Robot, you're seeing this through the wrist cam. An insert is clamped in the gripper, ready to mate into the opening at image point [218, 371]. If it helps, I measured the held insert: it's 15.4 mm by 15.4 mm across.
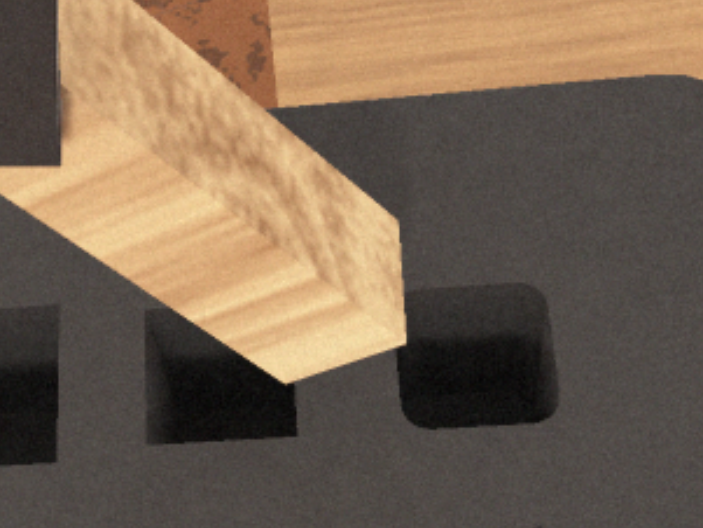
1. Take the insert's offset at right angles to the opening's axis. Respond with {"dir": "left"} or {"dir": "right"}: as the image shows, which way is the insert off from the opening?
{"dir": "right"}
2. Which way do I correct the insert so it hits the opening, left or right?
left
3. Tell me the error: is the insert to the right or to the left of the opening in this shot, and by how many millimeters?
To the right, 15.1 millimeters
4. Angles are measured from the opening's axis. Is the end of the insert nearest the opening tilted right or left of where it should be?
right
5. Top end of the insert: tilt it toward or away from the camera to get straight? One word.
toward
